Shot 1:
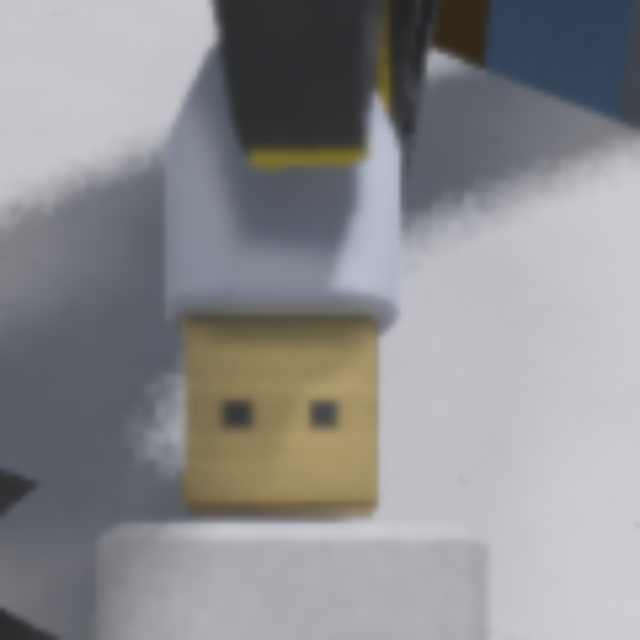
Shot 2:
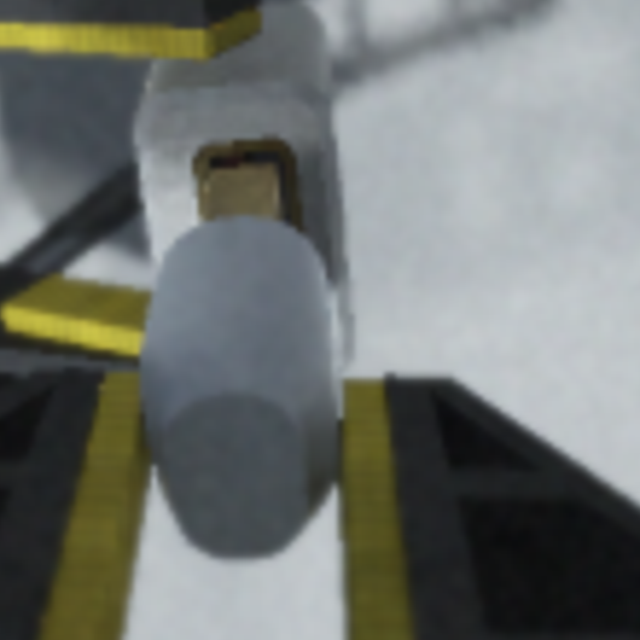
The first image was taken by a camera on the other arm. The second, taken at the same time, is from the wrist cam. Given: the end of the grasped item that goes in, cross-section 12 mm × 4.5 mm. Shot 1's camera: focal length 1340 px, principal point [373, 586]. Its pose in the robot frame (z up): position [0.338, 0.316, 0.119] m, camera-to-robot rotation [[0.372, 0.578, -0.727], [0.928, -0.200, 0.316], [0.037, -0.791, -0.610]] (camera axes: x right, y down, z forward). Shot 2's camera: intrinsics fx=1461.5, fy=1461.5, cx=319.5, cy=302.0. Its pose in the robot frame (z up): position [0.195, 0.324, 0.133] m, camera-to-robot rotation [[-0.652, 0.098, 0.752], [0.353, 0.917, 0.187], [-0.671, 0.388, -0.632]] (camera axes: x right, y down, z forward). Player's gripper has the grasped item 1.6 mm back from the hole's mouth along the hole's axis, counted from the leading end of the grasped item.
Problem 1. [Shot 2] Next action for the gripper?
It's lined up and straight, so guide it straight in.
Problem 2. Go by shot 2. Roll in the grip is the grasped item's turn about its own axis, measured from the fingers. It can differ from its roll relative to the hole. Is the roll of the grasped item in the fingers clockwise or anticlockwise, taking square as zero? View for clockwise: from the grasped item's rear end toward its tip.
Anticlockwise
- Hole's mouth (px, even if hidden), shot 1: [282, 537]
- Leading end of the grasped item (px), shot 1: [281, 511]
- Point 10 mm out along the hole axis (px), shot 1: [283, 380]
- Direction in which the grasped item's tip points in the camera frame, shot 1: [0.00, 1.00, -0.10]
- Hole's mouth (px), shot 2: [253, 239]
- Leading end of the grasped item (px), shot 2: [253, 248]
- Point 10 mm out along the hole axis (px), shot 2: [249, 301]
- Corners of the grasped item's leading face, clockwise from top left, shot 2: [209, 168], [276, 162], [295, 324], [231, 330]
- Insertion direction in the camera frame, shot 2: [-0.02, -0.43, 0.90]
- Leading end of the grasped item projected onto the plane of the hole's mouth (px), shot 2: [253, 239]
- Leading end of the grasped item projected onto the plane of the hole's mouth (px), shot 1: [281, 537]
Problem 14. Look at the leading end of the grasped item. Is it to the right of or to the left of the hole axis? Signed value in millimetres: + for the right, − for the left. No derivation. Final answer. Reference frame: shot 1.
-0.1
